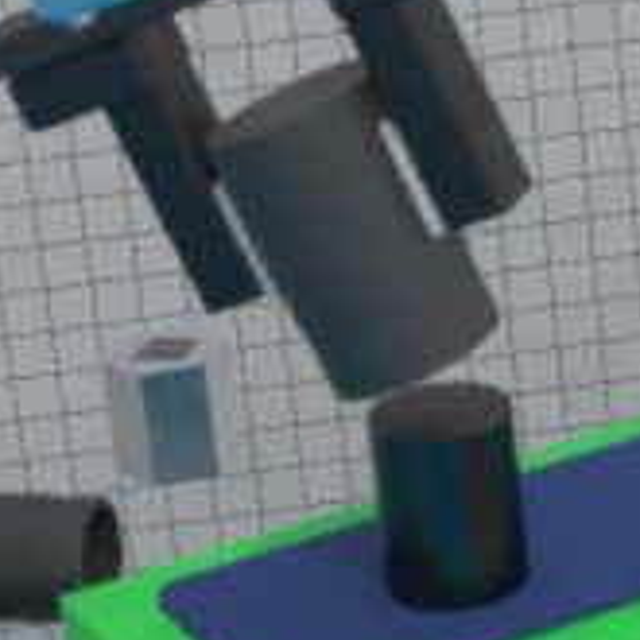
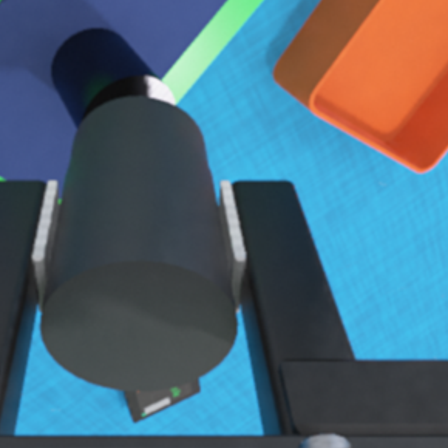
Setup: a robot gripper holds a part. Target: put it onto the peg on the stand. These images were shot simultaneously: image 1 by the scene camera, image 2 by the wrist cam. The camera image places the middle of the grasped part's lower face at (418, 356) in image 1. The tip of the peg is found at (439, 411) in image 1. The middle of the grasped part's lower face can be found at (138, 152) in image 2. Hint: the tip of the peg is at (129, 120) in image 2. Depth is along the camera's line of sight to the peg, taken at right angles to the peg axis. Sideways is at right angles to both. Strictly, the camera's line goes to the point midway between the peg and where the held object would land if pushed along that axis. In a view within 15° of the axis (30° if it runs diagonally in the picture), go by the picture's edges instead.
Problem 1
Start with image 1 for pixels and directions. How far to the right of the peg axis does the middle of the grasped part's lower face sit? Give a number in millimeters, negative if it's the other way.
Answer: -2.1
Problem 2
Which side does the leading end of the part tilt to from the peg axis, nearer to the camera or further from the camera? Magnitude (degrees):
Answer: 7° nearer
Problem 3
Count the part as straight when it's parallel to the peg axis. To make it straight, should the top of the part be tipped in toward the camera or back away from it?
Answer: It should be tipped 7 degrees in toward the camera.
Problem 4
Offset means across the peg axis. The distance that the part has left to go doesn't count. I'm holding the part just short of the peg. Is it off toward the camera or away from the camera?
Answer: It's off toward the camera.
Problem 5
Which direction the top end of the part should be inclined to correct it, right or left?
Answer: It should be inclined to the right.
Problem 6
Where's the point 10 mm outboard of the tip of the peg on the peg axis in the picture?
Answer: (432, 348)
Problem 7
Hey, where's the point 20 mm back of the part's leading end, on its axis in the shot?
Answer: (358, 236)
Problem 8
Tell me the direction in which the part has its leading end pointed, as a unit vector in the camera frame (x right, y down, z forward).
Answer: [0.41, 0.88, 0.22]
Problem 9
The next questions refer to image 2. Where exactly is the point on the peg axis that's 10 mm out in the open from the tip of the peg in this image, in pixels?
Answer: (146, 145)
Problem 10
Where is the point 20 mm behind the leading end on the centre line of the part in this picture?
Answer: (138, 221)
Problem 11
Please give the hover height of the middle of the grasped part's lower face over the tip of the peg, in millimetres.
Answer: 9.5
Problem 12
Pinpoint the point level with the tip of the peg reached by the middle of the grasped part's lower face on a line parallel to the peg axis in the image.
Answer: (123, 129)
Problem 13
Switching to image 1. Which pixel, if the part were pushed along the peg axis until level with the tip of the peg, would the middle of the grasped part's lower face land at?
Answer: (425, 415)
